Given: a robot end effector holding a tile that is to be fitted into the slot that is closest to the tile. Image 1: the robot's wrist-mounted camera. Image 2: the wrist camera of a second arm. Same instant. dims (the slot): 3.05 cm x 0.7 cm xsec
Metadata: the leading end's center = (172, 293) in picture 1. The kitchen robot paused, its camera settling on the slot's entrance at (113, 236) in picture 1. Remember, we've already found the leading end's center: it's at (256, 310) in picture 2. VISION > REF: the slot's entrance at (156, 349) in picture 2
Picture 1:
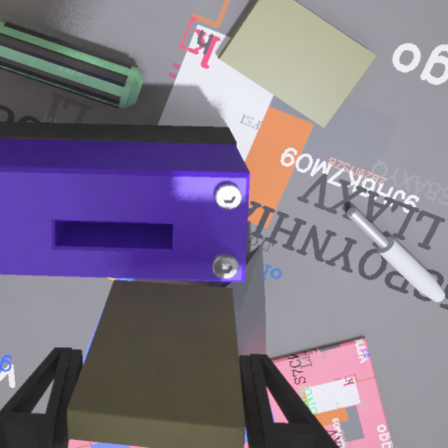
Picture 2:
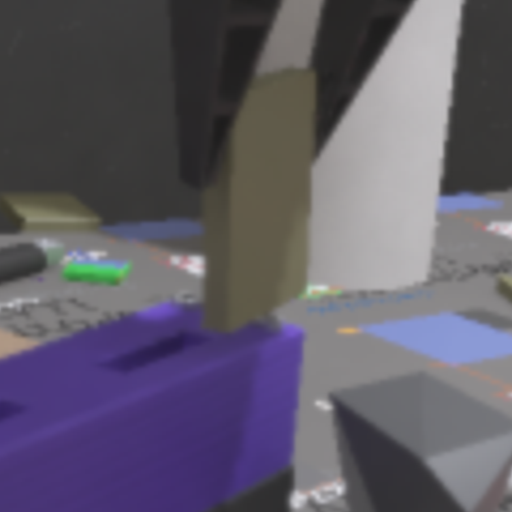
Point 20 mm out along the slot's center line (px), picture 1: (103, 276)
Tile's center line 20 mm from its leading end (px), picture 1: (165, 345)
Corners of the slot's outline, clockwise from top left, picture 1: (54, 221), (173, 225), (172, 250), (54, 247)
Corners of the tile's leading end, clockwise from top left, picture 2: (201, 328), (282, 288), (307, 293), (227, 334)
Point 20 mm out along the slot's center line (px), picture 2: (163, 241)
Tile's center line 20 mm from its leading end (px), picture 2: (259, 205)
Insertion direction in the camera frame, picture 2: [-0.09, 0.95, 0.30]
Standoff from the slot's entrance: 6.7 mm
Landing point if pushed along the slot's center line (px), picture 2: (253, 345)
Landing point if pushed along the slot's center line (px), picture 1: (172, 279)

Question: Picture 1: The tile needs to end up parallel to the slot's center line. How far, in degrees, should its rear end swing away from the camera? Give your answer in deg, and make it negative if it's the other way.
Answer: 1

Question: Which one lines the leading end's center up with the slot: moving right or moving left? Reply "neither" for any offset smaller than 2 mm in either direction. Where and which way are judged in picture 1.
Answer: Left

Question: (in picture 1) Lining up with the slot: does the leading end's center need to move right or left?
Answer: Left

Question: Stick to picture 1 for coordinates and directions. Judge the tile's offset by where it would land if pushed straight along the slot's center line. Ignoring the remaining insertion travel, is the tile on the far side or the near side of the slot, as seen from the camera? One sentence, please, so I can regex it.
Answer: It is on the far side.

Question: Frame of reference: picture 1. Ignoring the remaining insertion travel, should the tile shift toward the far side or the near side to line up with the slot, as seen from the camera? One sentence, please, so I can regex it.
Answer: It should shift toward the near side.

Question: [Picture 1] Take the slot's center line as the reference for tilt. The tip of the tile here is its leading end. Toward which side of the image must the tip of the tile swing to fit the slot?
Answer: Left

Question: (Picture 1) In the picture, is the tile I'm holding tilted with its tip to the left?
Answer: No

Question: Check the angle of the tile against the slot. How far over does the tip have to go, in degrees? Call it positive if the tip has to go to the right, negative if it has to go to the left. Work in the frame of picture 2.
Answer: -3°

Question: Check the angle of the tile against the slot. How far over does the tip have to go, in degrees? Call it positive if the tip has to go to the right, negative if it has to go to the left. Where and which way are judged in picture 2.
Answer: -3°

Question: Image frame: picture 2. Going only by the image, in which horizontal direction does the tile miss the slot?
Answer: Rightward
